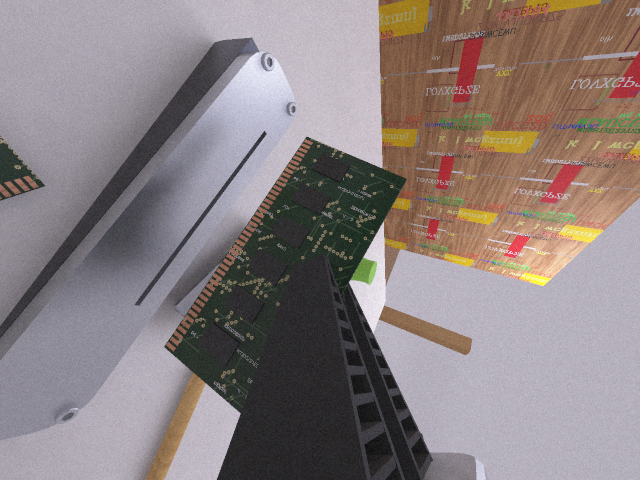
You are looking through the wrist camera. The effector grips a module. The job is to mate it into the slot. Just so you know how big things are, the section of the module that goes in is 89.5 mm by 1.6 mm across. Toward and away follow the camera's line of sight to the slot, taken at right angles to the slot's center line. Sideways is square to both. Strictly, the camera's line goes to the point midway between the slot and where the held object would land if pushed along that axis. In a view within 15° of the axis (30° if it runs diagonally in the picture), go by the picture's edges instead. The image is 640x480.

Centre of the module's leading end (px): x=242, y=232
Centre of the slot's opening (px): x=206, y=211
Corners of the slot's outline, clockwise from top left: x=262, y=133, x=264, y=136, x=142, y=301, x=137, y=300
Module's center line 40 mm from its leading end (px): x=338, y=290
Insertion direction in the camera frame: [-0.78, -0.38, 0.49]
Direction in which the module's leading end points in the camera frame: [-0.85, -0.47, 0.25]
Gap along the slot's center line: 26.4 mm
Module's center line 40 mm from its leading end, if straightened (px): x=331, y=285
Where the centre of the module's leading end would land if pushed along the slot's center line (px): x=203, y=209
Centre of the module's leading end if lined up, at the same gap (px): x=245, y=234
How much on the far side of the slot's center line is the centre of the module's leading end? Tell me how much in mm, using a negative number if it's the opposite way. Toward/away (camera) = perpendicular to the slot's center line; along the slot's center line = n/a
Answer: -1.7
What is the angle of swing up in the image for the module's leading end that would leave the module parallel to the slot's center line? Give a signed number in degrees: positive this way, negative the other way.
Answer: 0
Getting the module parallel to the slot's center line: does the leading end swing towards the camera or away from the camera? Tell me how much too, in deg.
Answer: Away, 15°
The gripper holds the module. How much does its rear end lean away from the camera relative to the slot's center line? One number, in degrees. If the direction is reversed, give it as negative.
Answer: 15
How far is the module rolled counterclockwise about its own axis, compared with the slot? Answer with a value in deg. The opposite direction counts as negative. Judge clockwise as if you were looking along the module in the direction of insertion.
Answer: 1
